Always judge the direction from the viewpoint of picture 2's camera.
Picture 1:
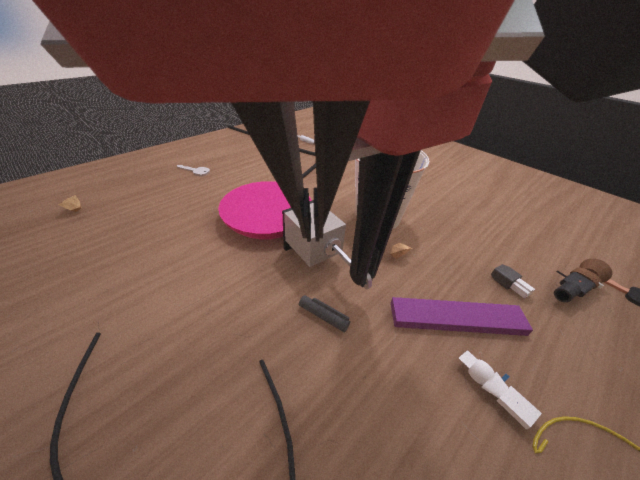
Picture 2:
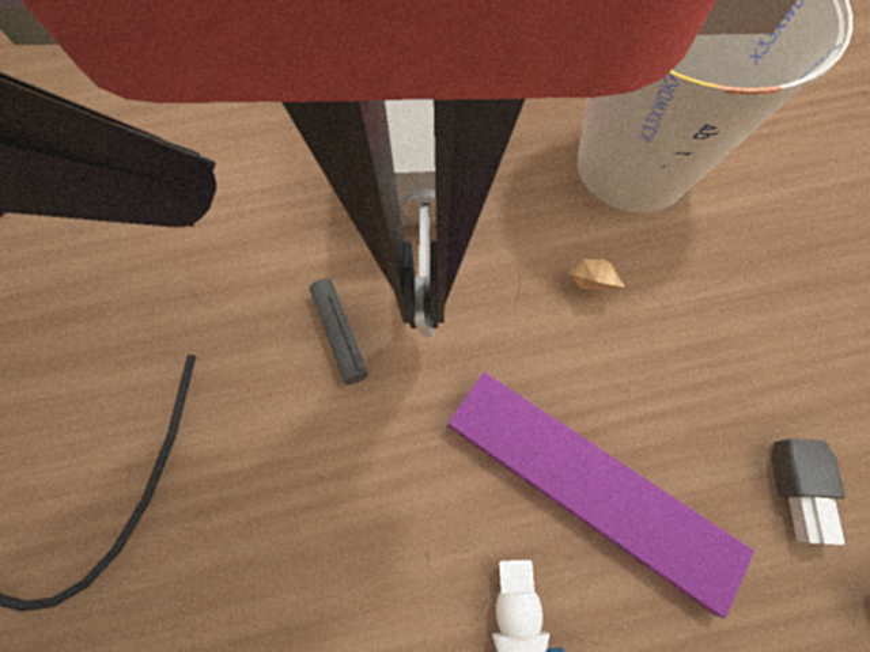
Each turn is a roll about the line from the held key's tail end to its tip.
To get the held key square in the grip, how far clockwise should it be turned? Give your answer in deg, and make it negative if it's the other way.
11

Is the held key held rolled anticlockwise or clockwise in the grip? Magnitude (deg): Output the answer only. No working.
11° anticlockwise
